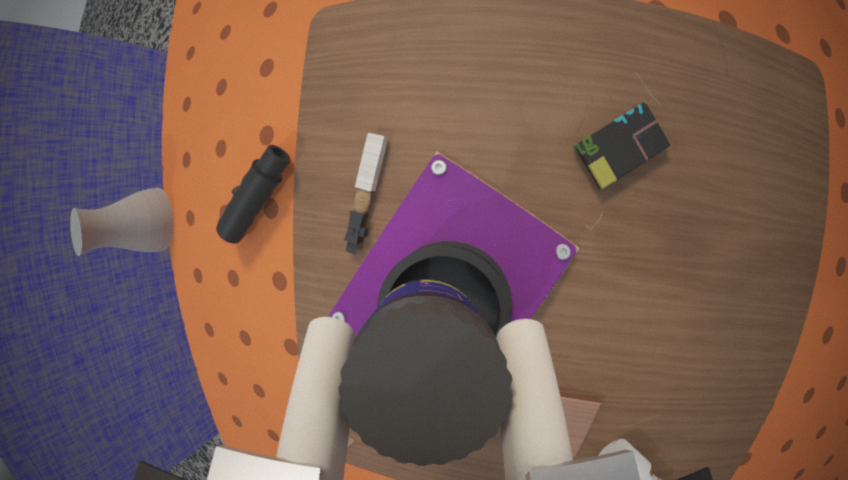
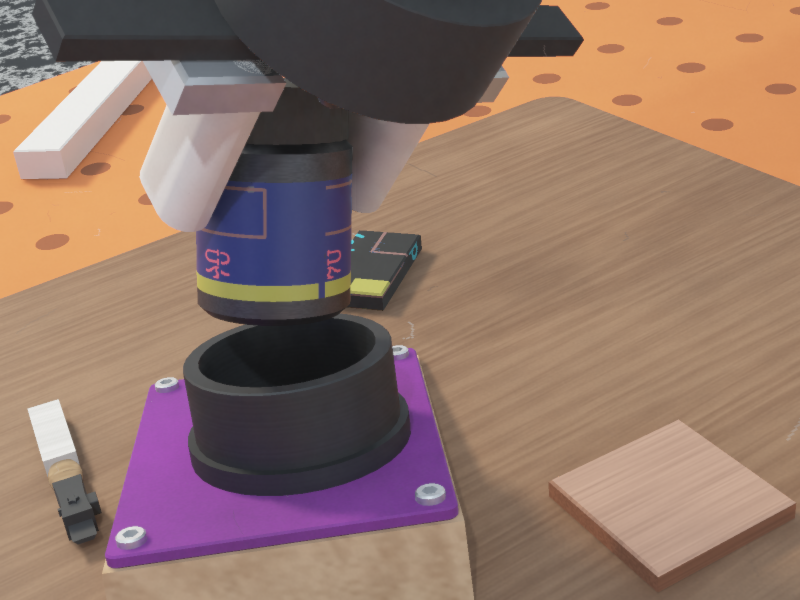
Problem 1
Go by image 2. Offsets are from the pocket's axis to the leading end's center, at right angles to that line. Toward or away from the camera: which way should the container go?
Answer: Away from the camera
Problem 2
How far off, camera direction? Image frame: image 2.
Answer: 4.7 mm too close to the camera.
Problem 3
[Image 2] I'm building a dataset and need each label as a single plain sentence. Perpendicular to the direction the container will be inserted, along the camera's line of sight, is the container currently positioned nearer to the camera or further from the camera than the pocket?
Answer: It is positioned nearer to the camera.
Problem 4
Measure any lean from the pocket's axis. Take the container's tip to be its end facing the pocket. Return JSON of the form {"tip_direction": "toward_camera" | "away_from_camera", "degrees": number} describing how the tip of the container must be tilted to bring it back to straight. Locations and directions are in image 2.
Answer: {"tip_direction": "away_from_camera", "degrees": 5}
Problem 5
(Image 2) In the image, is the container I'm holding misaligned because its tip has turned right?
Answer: No
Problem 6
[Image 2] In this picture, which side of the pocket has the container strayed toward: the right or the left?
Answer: It has strayed toward the left.
